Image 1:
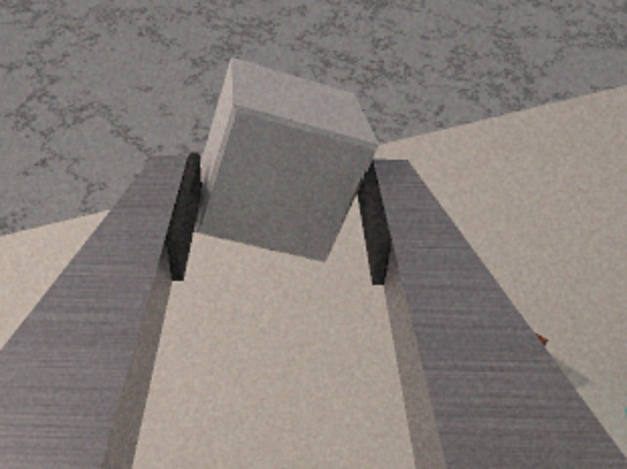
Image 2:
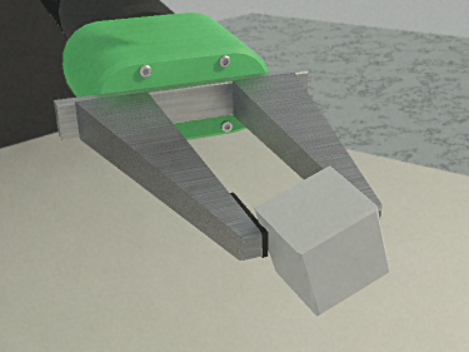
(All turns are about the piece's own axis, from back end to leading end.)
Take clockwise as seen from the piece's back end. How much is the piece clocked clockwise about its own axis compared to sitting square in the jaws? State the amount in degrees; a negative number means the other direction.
18
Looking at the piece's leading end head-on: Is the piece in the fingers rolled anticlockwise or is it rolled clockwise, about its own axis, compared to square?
anticlockwise
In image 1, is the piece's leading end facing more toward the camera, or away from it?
away
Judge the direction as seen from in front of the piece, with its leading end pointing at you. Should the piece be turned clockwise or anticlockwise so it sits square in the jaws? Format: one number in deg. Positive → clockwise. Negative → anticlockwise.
18
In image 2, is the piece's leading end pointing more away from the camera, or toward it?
toward
